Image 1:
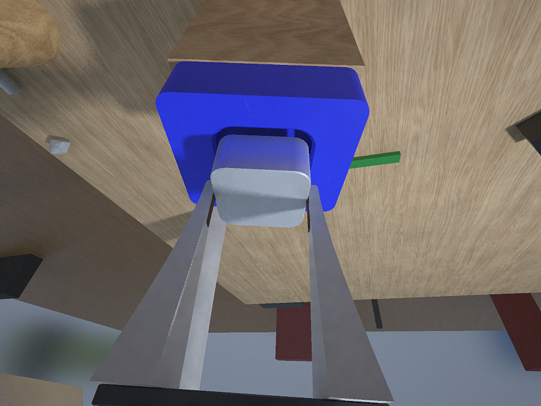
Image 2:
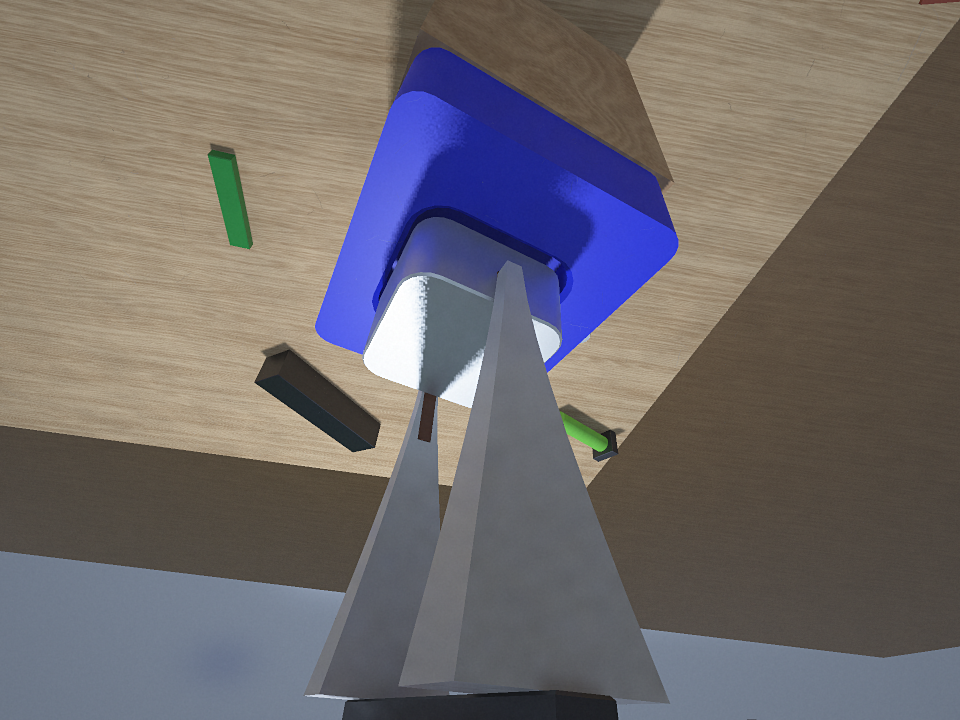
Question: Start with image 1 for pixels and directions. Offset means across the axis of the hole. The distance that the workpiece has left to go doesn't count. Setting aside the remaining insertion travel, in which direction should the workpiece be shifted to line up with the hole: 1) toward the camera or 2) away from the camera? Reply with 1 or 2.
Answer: 1
